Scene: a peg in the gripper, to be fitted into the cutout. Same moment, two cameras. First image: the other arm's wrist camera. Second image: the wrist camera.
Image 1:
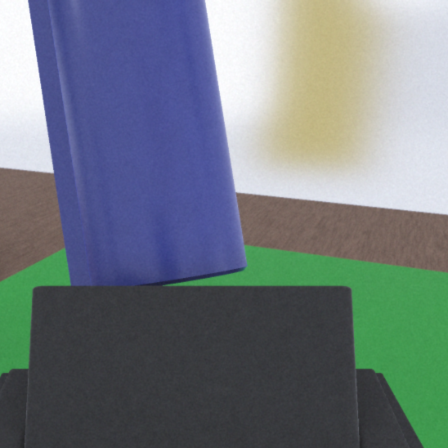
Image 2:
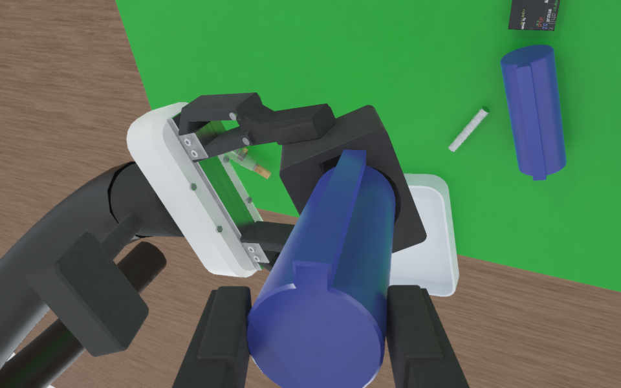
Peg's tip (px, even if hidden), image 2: (353, 201)
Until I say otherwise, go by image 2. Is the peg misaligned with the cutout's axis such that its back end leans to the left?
Yes
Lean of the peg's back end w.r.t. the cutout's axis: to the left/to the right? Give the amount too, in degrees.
11° left
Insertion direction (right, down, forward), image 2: [-0.02, -0.44, 0.90]
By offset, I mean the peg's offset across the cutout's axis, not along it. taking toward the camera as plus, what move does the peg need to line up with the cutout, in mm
-5 mm
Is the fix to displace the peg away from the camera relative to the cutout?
Yes
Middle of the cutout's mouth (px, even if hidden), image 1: (192, 298)
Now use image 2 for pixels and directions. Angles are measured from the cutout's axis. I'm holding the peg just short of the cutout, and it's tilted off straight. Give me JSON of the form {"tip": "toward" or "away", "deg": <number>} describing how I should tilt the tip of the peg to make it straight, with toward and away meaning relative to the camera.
{"tip": "toward", "deg": 7}
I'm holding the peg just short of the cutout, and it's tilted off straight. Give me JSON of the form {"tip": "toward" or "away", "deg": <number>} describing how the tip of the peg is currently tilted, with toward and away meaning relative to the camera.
{"tip": "away", "deg": 7}
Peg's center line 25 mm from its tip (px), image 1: (154, 180)
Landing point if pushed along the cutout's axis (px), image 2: (352, 197)
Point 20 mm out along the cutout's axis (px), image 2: (360, 228)
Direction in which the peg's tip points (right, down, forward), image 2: [0.19, -0.37, 0.91]
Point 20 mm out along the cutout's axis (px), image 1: (192, 217)
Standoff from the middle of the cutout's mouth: 4 mm
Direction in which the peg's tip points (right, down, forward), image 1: [0.15, 0.99, -0.02]
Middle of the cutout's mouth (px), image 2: (355, 207)
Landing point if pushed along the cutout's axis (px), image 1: (170, 298)
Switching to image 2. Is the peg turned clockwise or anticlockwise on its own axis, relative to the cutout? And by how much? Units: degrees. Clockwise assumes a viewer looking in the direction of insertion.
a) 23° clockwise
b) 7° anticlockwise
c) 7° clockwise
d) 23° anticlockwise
a
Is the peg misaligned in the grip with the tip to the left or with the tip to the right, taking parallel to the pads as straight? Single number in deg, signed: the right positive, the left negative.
11
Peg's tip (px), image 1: (170, 281)
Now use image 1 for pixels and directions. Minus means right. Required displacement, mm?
-5 mm
